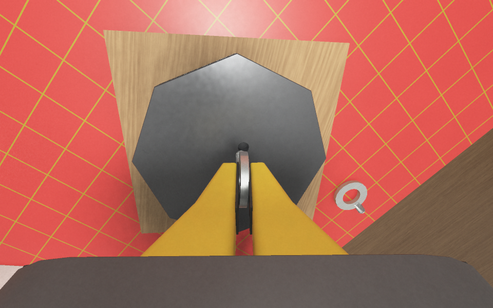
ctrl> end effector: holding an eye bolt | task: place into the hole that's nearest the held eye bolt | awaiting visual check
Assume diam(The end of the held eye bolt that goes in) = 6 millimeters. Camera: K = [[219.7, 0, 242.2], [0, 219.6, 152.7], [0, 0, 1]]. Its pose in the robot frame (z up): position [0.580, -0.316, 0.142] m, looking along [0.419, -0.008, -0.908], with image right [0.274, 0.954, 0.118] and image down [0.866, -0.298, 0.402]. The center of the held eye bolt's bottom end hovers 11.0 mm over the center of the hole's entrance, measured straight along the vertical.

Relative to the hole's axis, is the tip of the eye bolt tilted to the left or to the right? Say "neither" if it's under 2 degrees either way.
Right
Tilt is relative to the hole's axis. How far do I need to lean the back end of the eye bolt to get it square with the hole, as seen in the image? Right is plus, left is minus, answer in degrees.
6°
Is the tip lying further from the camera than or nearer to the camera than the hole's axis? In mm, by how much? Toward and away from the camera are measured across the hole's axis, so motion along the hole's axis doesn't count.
Nearer, 1 mm
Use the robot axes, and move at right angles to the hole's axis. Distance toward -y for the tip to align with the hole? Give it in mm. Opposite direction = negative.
-3
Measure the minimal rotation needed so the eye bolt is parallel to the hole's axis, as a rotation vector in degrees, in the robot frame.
[-6, -7, 0]
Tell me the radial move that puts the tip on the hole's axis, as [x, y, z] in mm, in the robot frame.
[1.2, 2.6, 0.0]
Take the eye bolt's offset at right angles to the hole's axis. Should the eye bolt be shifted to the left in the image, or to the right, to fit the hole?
It should be shifted to the right.
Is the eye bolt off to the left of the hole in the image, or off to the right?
It's off to the left.
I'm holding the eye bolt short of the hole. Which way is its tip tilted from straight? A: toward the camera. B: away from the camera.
A
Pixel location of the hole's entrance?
(243, 147)
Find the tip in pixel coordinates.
(240, 154)
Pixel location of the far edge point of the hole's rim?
(244, 152)
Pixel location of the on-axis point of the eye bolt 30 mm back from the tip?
(243, 190)
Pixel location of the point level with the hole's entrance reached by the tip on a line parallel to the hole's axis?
(238, 147)
